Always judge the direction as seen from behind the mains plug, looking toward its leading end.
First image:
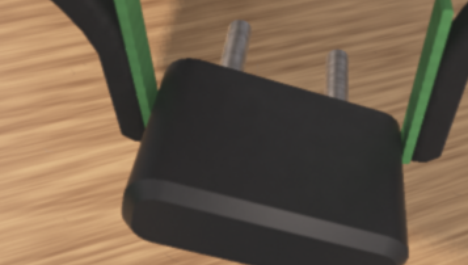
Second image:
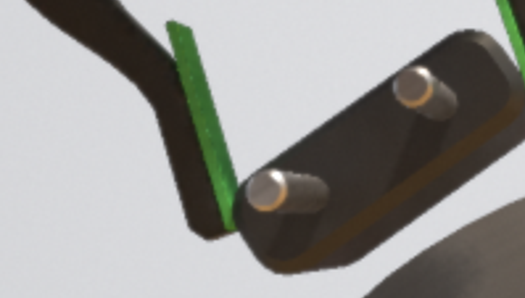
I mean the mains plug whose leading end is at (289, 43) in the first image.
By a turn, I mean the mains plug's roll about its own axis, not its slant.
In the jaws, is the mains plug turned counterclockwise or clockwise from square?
clockwise

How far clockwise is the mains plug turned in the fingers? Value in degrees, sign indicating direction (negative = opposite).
16
